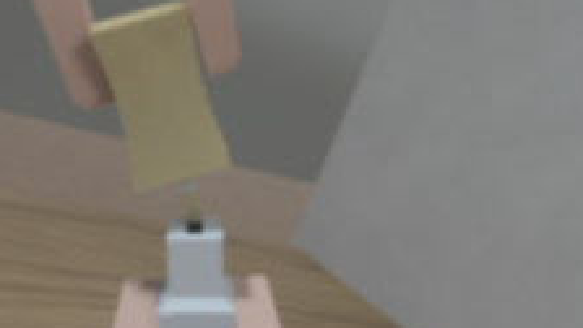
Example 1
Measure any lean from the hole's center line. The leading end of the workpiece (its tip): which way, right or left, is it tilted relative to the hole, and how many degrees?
Right, 14.1°

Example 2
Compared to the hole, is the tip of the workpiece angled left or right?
Right.

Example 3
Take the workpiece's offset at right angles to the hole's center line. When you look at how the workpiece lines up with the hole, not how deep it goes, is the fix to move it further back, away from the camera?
No

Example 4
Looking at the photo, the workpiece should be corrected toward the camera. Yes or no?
Yes
